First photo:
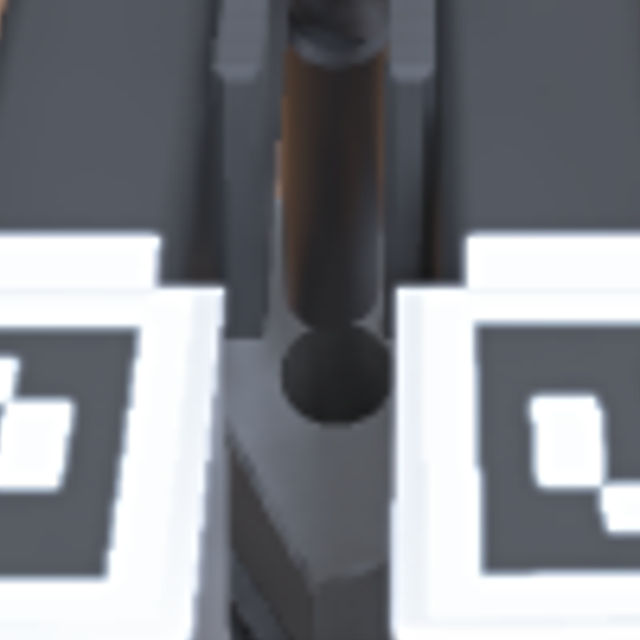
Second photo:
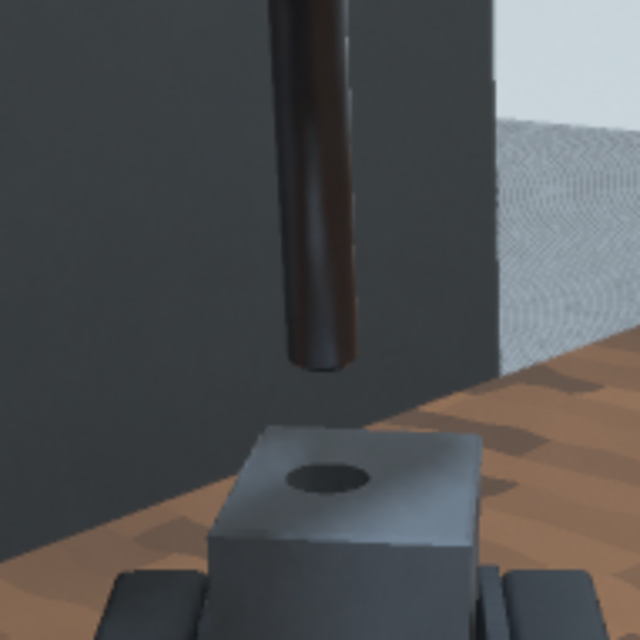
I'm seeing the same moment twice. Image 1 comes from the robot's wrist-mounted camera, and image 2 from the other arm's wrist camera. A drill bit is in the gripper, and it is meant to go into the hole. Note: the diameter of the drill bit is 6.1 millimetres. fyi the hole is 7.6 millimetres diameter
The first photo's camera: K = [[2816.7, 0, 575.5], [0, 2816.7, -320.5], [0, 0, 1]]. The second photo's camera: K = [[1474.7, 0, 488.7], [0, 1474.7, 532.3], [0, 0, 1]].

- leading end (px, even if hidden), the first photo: [331, 291]
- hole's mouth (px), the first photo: [337, 373]
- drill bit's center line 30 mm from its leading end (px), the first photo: [336, 47]
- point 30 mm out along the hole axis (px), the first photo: [333, 120]
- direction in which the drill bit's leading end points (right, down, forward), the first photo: [-0.08, 0.61, 0.79]
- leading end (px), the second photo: [322, 362]
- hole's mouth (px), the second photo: [327, 478]
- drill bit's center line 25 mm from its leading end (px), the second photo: [309, 63]
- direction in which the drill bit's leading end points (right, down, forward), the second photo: [-0.01, 0.89, 0.46]
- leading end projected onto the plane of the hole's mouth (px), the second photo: [324, 477]
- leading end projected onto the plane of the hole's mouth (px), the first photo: [332, 374]
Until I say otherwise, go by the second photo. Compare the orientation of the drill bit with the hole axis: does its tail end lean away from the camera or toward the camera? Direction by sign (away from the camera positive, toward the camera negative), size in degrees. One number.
-4
